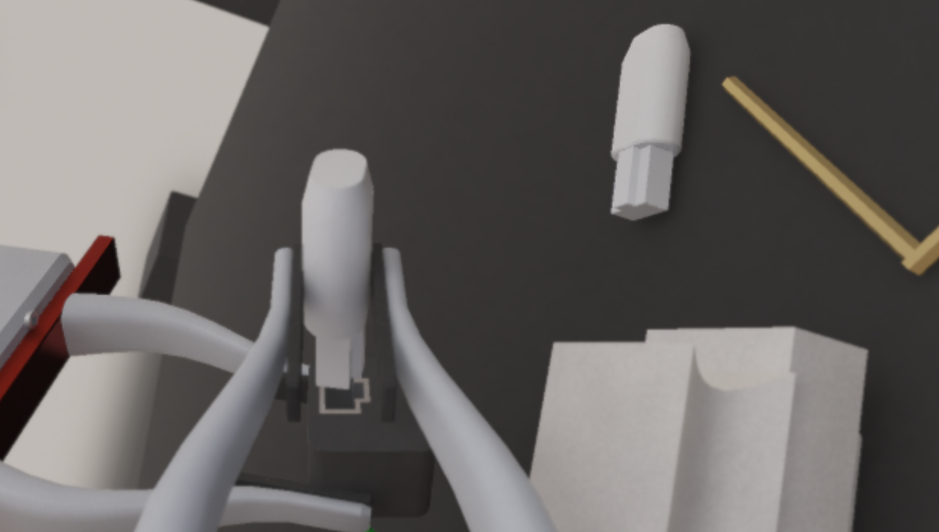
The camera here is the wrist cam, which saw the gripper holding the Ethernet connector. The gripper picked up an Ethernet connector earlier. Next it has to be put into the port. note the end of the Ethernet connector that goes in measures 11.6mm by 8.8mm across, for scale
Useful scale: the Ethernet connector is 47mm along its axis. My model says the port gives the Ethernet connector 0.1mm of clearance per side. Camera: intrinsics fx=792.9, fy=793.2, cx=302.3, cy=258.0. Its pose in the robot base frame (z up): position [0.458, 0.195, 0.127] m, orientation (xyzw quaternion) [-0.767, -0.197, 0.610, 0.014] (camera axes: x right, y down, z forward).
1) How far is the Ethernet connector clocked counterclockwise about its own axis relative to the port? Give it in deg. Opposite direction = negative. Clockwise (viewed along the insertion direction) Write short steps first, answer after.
Across its leading end, its midline runs from (315, 366) to (357, 370)
Matched to the port, that would run from (315, 368) to (357, 368)
So it's rolled about 9° clockwise
=> -9
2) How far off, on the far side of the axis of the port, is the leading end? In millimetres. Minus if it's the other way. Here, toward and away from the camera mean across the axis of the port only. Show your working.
Leading end at (336, 368), port at (339, 390)
Gap along the axis ≈ 15.9 mm
Pushed straight in, it lands at (336, 421)
Its miss has a component of 31.0 px closer to the camera
Scale that way ≈ 3.3 px/mm
Offset = 31.0 / 3.3 = 9.4 mm
=> -9.4
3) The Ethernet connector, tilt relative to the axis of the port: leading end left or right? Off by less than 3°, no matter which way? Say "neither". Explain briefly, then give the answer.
Leading end at (336, 368)
30 mm back along its center line: (337, 250)
If it were straight, that would be at (337, 250)
The difference has a component of 0.0 px left
At about 5.42 px/mm, that's 0.0 / 5.42 = 0.0 mm
Its rear end leans asin(0.0 / 30) = 0° that way
=> neither
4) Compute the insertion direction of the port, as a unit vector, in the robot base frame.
[-0.32, -0.87, -0.38]
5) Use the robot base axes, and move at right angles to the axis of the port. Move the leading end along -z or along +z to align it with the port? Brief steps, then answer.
Move right ≈ 0.7 mm, along [0.22, 0.32, -0.92]
Move farther from the camera ≈ 9.4 mm, along [-0.92, 0.38, -0.09]
z: 0.7 × -0.92 + 9.4 × -0.09 = -1.5 mm
=> -z
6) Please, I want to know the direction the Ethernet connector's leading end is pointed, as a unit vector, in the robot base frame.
[-0.32, -0.87, -0.38]
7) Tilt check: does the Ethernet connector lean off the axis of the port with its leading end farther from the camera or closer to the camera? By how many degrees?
0°
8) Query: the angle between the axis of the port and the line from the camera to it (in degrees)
45°
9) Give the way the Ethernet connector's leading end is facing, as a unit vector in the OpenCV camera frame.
[0.02, 0.81, 0.59]
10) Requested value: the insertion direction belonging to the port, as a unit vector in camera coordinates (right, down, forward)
[0.02, 0.81, 0.59]
